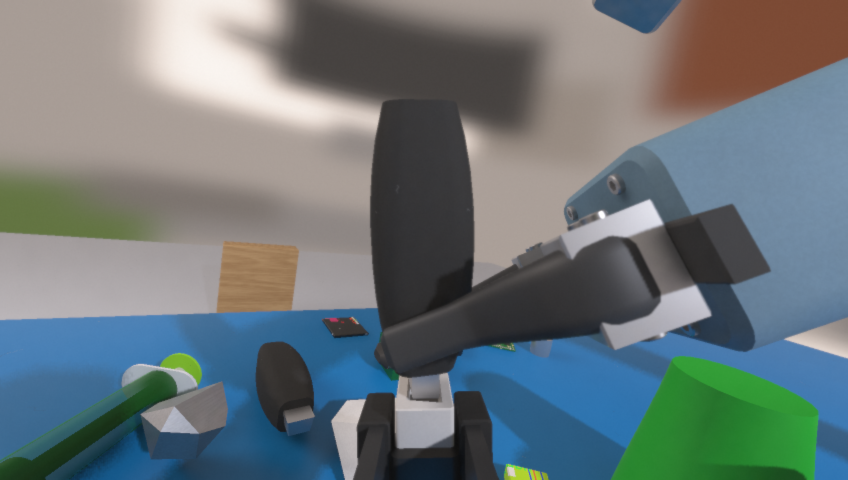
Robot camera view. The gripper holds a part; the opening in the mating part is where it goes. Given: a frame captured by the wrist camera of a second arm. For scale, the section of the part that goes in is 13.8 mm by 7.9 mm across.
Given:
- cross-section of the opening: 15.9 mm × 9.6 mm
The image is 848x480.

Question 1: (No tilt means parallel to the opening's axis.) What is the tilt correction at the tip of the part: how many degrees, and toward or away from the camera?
10.9° toward the camera
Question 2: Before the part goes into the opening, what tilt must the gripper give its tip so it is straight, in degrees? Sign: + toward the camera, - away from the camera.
+10.9°
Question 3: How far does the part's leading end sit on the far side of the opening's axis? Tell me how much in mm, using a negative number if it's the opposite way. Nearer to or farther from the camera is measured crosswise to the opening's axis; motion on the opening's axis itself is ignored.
-0.7
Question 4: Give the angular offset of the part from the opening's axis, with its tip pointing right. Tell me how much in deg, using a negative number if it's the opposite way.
0.1
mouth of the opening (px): (424, 388)
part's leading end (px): (422, 385)
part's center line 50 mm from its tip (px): (419, 229)
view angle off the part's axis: 52.0 degrees
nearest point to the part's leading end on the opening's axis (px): (423, 384)
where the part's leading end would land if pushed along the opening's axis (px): (422, 389)
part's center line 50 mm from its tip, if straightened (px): (419, 226)
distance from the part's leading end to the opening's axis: 0.9 mm
